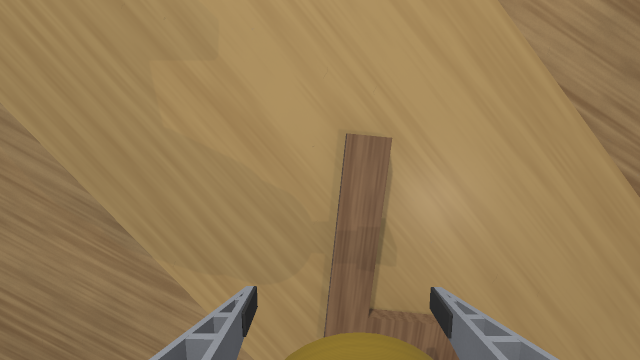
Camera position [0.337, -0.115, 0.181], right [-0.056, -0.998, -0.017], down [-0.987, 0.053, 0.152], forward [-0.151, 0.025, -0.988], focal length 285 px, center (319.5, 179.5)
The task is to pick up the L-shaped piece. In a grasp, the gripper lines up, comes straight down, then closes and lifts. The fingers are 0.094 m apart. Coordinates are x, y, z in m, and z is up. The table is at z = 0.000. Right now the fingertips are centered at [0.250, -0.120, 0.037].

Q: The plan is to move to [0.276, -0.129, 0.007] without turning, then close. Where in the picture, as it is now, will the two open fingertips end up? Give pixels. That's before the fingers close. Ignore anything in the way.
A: [278, 231] and [426, 232]

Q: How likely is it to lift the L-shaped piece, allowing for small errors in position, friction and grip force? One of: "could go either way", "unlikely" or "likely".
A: likely
